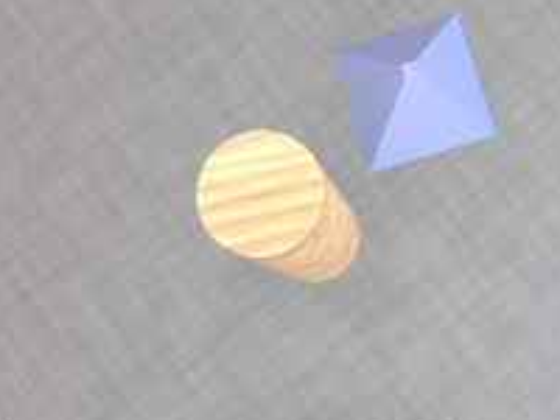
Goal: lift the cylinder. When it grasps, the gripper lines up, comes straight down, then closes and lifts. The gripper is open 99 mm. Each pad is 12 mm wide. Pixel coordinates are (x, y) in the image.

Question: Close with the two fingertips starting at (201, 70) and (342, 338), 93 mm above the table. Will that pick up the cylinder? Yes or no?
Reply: Yes
